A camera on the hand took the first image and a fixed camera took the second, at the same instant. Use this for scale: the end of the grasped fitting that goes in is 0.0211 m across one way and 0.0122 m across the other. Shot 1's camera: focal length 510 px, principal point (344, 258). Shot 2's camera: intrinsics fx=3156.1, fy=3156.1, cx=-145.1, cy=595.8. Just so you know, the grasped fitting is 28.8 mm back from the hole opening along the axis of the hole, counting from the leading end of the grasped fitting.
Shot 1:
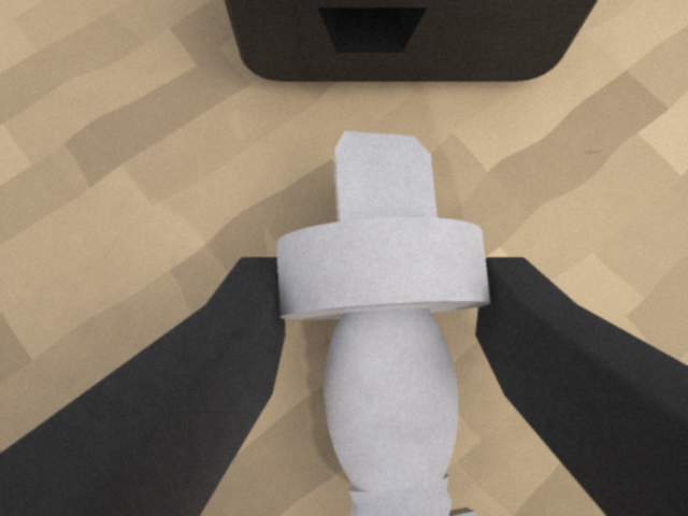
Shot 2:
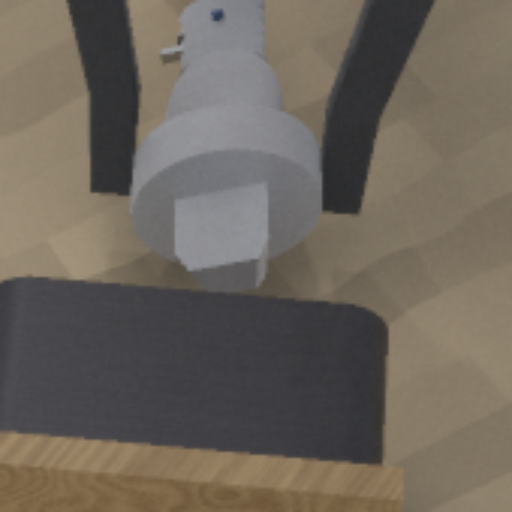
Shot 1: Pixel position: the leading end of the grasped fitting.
(372, 142)

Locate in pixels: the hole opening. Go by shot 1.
(370, 31)

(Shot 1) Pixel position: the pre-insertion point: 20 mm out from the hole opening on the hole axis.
(372, 106)

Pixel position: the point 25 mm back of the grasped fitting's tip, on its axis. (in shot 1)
(381, 255)

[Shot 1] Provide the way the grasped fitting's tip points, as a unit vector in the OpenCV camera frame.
[-0.07, -0.98, 0.18]

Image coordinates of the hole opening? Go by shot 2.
(219, 382)

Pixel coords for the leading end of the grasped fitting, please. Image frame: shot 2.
(228, 278)

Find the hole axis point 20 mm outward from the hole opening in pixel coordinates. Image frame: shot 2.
(225, 309)

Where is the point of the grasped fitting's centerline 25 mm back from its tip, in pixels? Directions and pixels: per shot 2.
(226, 199)

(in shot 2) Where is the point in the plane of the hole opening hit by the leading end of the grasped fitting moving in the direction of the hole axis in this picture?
(220, 383)

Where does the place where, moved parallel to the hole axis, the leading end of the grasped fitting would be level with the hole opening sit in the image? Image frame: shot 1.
(370, 32)

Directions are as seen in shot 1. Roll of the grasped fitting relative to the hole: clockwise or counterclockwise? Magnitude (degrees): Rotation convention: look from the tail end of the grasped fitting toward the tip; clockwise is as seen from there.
18 deg clockwise

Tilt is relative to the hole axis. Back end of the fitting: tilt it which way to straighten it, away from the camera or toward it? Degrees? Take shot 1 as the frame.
Toward the camera, 7°

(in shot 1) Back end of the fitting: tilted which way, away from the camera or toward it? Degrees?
Away from the camera, 7°

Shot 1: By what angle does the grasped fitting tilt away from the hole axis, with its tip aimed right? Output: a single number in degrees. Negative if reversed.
-3

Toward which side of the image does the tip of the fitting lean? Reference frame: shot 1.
Left
